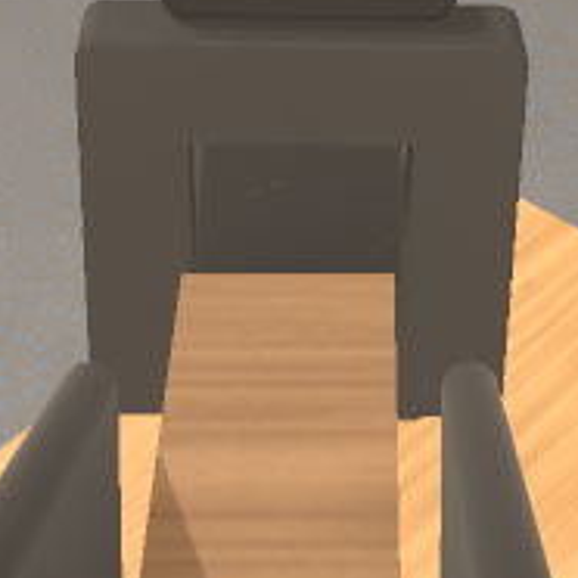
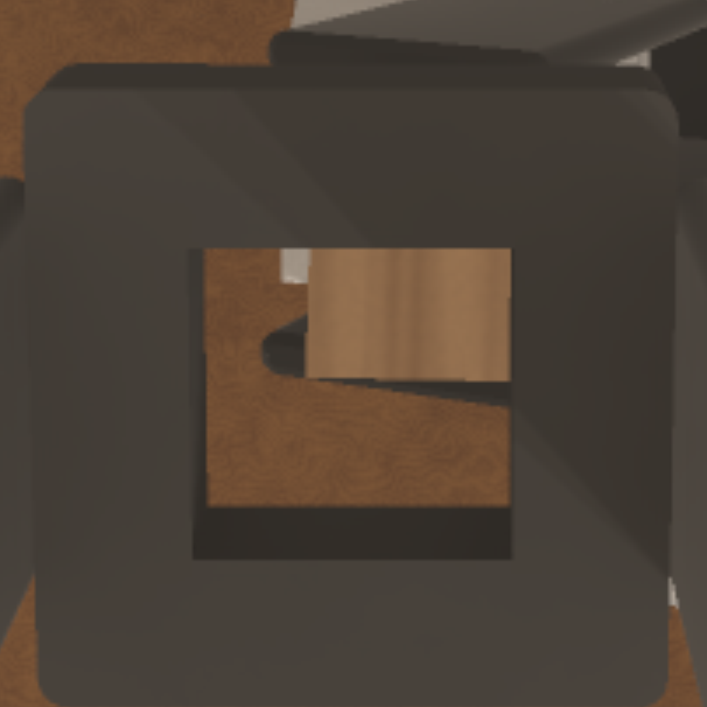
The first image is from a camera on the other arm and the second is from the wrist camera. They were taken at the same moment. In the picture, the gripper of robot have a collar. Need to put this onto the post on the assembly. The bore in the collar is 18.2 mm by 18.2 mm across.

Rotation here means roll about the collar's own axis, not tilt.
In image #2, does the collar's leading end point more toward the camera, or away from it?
away
